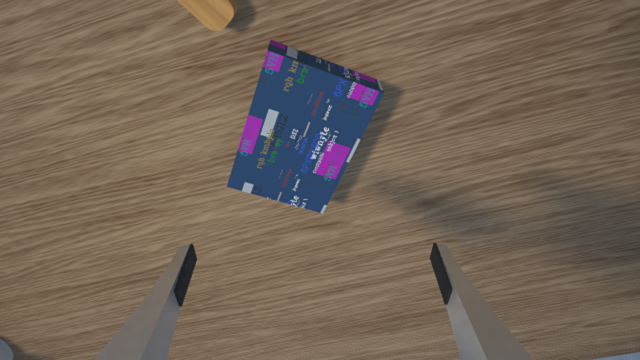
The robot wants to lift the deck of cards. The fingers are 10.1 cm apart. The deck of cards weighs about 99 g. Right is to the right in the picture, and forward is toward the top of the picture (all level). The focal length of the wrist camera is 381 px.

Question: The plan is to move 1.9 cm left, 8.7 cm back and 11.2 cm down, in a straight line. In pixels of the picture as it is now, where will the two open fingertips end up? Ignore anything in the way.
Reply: (227, 223) and (353, 222)

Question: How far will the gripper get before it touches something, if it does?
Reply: About 13.6 cm

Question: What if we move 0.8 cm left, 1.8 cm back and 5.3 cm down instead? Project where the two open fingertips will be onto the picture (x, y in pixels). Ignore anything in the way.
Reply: (211, 203) and (388, 202)
